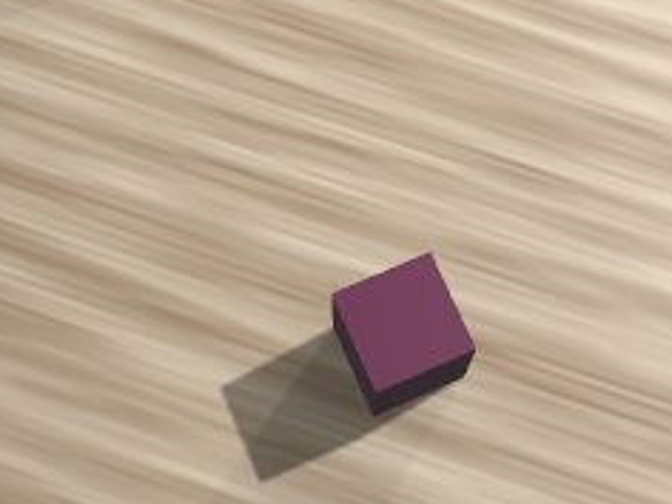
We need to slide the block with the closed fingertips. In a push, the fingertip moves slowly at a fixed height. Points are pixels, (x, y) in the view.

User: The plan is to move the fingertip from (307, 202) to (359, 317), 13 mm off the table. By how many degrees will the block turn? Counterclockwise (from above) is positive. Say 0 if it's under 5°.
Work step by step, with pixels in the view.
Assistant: In the view, it goes mostly down.
The center of mass is at (400, 337).
The push's line passes left of the center of mass.
Pushing down, left of the center of mass, turns it counterclockwise.
Answer: 23
